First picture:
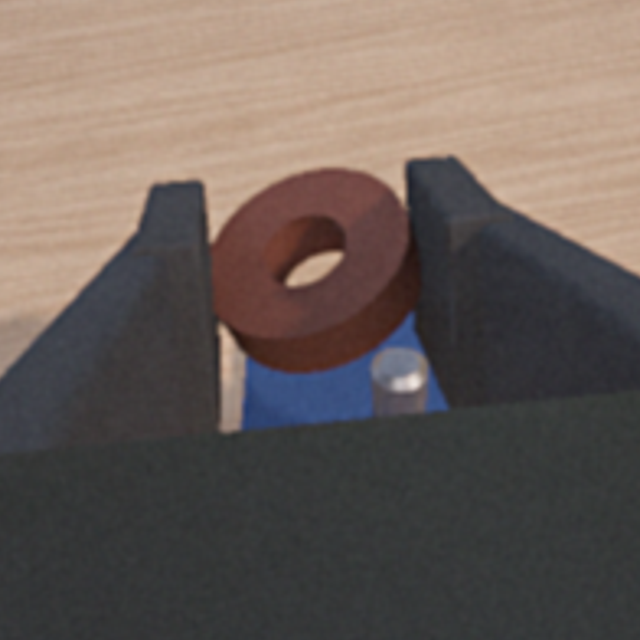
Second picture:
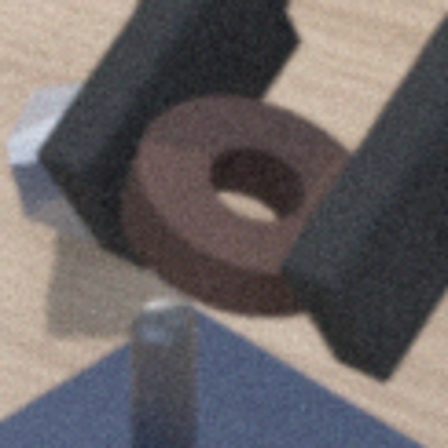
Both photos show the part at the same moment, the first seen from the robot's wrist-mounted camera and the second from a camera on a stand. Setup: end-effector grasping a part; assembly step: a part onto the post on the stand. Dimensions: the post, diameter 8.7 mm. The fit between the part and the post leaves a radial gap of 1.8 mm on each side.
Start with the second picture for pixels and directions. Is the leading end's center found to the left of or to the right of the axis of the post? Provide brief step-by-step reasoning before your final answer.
Leading end at (237, 229), post at (163, 314)
Gap along the axis ≈ 18.8 mm
Pushed straight on, it lands at (234, 346)
Its miss has a component of 71.6 px to the right
Scale that way ≈ 7.82 px/mm
Offset = 71.6 / 7.82 = 9.2 mm
Answer: Right

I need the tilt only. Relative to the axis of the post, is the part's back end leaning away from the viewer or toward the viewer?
Toward

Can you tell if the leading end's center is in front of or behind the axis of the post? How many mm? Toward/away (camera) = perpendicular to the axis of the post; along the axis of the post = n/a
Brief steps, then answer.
The second picture: leading end at (237, 229), post at (163, 314)
The first picture: leading end at (324, 287), post at (399, 363)
Let g be the gap along the axis, d the offset away from the second picture's camera, and s the offset to the right in the second picture
s ≈ 9.2 mm
In the second picture it looks 10.7 mm out along the axis: 0.78 g + 0.63 d - 0.01 s = 10.7
In the first picture it looks 10.5 mm out along the axis: 0.65 g - 0.53 d - 0.54 s = 10.5
Solving: g = 18.8 mm, d = -6.1 mm
Answer: 6.1 mm in front

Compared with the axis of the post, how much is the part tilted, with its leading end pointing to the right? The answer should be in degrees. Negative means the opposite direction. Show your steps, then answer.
Leading end at (237, 229)
10 mm back along its center line: (260, 175)
If it were straight, that would be at (238, 164)
The difference has a component of 22.0 px to the right
At about 8.3 px/mm, that's 22.0 / 8.3 = 2.7 mm
Its back end leans asin(2.7 / 10) = 16° that way, so its leading end points to the left
Answer: -16
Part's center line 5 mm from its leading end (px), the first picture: (312, 265)
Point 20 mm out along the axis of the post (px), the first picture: (400, 270)
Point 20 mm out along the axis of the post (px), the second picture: (163, 191)
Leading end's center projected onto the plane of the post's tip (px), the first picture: (328, 372)
